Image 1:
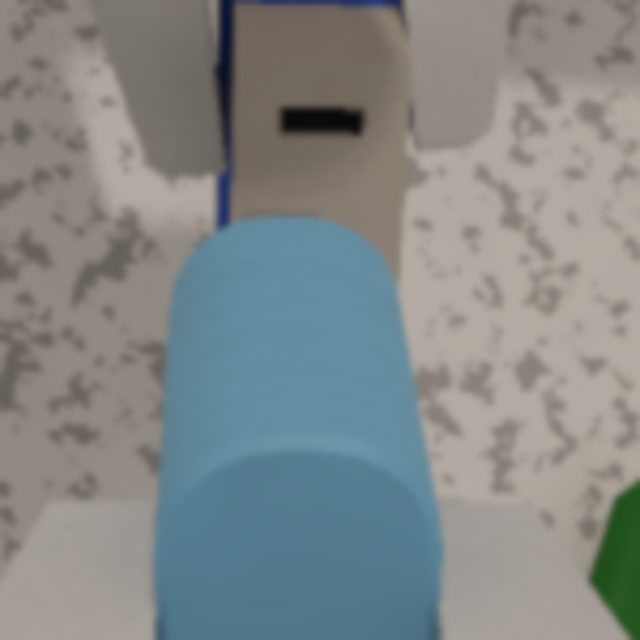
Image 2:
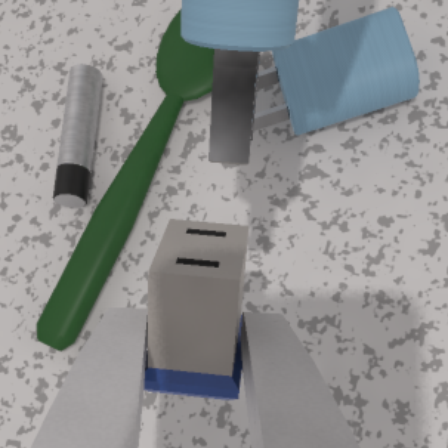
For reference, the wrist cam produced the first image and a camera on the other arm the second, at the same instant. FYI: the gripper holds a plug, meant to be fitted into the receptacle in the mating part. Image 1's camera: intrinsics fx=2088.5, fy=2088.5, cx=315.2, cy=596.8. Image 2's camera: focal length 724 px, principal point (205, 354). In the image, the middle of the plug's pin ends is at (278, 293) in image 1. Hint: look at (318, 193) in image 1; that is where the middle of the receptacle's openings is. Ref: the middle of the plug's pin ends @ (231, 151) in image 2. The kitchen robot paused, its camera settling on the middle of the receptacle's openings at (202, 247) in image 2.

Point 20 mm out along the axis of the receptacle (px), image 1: (328, 279)
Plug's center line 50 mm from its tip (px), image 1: (296, 611)
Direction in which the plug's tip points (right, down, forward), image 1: [-0.04, -0.50, 0.86]
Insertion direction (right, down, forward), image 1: [-0.04, -0.50, 0.86]
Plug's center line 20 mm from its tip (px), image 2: (240, 18)
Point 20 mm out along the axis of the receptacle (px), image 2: (208, 130)
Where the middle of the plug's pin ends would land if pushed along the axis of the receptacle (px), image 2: (225, 242)
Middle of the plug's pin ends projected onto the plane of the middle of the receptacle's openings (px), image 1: (274, 222)

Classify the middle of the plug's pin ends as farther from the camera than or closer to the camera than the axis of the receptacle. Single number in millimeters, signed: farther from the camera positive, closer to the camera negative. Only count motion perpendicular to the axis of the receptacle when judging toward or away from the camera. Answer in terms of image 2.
+2

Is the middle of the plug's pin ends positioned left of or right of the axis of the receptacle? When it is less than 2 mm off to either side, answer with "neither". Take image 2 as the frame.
Right

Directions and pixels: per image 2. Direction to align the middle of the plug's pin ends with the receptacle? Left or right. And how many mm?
Left, 4 mm

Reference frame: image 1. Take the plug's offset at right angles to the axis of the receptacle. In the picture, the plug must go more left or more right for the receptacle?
More right

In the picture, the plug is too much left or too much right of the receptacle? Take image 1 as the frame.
Too much left
